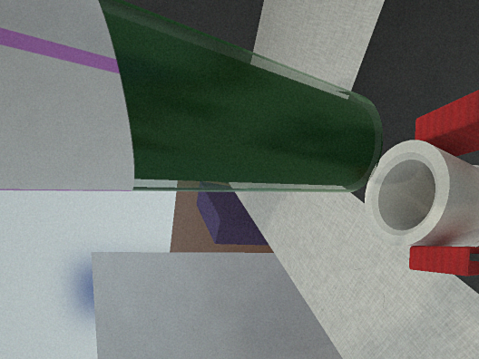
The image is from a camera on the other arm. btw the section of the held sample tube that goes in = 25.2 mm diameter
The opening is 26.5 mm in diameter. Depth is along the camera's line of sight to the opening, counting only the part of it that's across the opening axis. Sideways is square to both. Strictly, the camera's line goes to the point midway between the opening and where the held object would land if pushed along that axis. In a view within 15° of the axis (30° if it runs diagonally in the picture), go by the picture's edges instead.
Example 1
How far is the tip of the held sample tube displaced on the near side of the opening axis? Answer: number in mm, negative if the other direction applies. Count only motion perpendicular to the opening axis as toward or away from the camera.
0.6
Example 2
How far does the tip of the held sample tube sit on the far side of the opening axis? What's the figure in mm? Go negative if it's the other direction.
-0.6
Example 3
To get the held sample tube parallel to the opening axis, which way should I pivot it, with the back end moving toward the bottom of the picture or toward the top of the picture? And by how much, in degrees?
6 deg up
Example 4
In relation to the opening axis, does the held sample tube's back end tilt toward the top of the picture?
No
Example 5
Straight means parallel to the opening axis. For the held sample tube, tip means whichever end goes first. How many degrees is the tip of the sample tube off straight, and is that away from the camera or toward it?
7°, away from the camera
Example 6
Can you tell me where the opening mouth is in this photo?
(400, 195)
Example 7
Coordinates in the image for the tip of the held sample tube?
(349, 146)
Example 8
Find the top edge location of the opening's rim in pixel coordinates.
(413, 158)
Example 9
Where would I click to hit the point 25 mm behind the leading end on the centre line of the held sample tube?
(272, 132)
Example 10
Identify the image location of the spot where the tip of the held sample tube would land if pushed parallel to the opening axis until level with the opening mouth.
(411, 168)
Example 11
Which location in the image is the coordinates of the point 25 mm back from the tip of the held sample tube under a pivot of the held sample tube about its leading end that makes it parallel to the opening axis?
(267, 117)
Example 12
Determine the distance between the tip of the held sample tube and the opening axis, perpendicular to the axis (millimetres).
9.9
